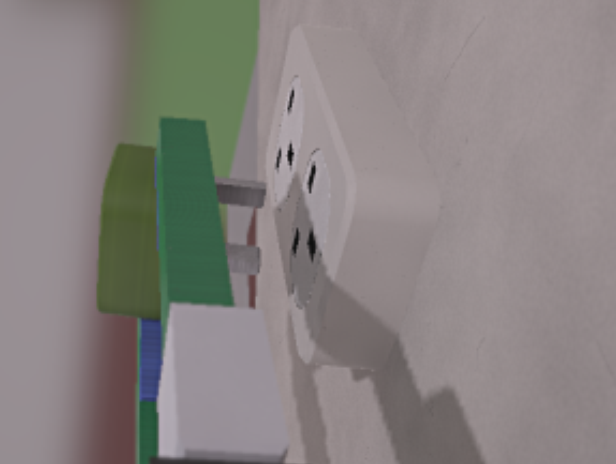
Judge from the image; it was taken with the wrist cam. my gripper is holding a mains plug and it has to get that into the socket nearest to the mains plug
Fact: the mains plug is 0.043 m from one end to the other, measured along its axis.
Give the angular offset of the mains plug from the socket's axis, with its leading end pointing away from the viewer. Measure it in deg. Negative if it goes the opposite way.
-4.1

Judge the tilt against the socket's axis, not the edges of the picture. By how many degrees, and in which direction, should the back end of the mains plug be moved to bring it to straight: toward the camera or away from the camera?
4.1°, toward the camera

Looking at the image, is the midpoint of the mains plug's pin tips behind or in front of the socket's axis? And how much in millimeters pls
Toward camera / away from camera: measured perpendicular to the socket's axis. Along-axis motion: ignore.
Can't tell exactly from this view: probably between 0.0 mm and 12.0 mm behind. I'd look again from closer, or from another side.

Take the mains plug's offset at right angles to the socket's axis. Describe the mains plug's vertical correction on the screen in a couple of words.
Move it up

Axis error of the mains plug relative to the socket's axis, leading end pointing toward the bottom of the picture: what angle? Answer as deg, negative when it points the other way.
1.3
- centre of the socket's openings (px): [308, 229]
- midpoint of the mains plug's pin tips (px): [259, 246]
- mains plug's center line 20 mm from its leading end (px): [188, 237]
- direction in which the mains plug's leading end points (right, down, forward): [0.99, 0.12, -0.06]
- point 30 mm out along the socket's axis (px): [199, 218]
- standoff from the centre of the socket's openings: 12.0 mm
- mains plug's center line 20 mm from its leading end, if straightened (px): [188, 239]
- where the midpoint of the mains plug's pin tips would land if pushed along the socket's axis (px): [302, 250]
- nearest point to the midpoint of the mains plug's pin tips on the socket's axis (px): [264, 225]
